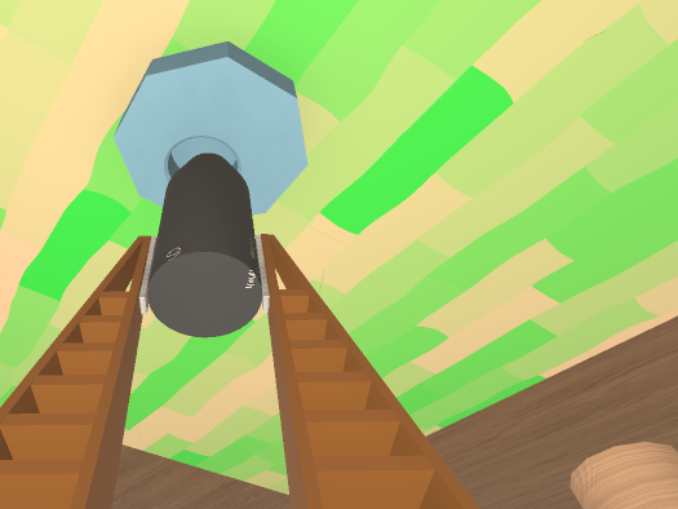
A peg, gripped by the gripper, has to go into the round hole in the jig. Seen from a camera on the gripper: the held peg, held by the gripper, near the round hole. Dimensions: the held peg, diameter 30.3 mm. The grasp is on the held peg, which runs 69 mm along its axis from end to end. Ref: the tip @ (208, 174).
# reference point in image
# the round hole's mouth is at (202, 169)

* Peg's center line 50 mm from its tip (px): (206, 253)
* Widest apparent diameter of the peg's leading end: 48 px
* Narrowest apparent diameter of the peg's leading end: 42 px
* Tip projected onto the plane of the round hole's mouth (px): (210, 142)

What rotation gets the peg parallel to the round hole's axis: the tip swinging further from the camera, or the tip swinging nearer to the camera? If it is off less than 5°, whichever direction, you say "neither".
Nearer

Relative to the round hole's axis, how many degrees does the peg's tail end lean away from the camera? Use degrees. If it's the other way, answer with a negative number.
-7

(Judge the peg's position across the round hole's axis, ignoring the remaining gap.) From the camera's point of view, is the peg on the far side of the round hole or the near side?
The near side

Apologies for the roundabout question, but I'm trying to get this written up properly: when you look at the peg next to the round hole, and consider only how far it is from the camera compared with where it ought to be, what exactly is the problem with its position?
It's too close to the camera

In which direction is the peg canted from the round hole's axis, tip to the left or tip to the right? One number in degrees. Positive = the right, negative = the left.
-1
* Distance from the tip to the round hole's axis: 15.2 mm
